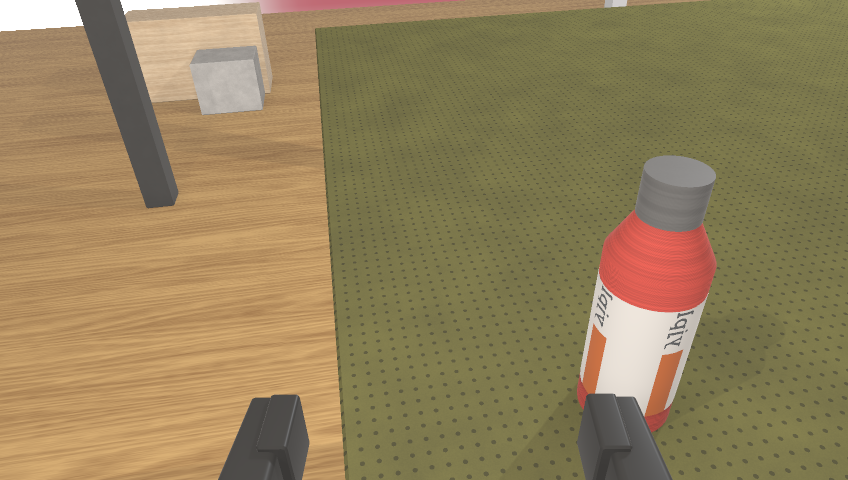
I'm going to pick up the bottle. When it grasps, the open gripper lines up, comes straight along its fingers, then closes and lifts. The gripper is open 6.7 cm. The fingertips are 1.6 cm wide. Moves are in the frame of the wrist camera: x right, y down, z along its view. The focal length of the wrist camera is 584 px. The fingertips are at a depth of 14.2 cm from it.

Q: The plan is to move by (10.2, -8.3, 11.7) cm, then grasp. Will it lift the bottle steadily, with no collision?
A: Yes
